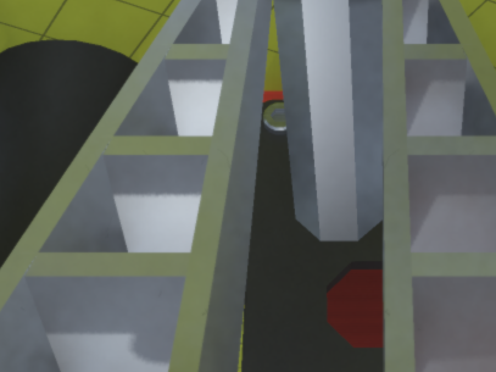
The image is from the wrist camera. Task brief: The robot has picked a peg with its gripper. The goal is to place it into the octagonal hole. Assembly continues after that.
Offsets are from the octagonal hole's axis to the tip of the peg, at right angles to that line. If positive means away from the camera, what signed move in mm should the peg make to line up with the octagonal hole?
-2 mm

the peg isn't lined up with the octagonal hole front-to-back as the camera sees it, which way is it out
back, away from the camera

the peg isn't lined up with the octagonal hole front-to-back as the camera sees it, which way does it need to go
forward, toward the camera

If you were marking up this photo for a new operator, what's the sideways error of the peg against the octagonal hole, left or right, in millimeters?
Left, 7 mm

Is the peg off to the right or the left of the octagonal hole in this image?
The left

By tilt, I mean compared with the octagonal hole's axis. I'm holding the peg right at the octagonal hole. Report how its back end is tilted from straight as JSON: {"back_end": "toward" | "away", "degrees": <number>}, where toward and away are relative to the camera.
{"back_end": "away", "degrees": 7.5}

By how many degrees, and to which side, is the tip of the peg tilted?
5.2° to the right

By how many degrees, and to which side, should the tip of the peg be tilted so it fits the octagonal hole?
5.2° to the left

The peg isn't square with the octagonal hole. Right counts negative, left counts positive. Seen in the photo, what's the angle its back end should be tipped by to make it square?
-5.2°
